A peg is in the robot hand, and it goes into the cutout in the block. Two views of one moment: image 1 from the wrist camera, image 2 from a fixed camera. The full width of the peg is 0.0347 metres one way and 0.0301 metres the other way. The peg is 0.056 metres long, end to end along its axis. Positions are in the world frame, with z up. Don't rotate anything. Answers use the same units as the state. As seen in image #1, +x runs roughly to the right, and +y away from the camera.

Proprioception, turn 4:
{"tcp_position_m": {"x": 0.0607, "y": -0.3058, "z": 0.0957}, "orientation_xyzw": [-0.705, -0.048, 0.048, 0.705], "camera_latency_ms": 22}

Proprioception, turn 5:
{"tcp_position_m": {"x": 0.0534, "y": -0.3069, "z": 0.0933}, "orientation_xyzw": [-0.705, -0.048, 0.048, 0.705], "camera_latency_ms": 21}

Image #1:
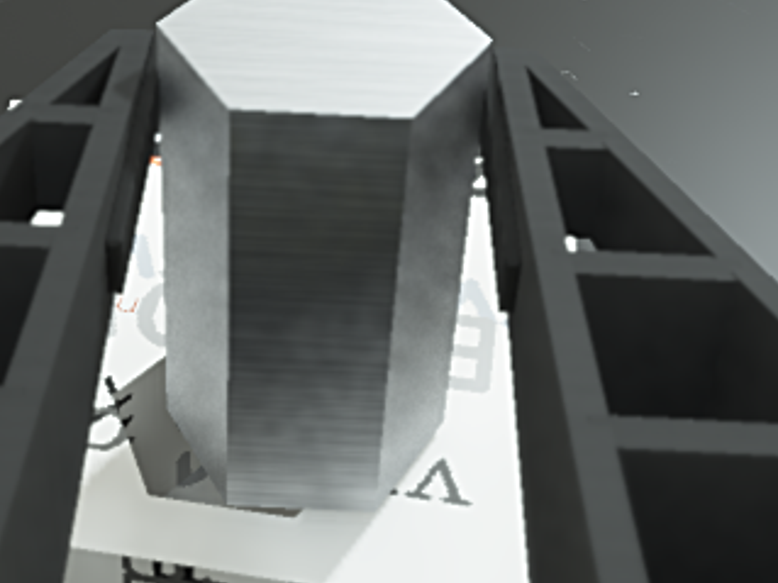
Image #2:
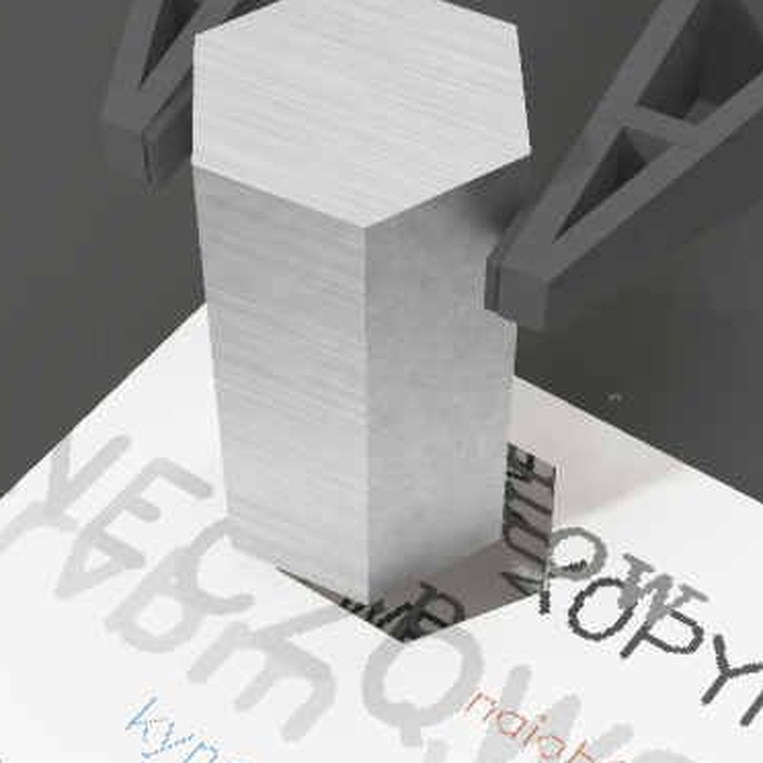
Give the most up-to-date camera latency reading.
21 ms
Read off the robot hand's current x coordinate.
0.0534 m
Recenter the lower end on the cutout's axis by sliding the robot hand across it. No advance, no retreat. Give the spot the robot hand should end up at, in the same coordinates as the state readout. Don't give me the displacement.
{"x": 0.0460, "y": -0.3072, "z": 0.0933}
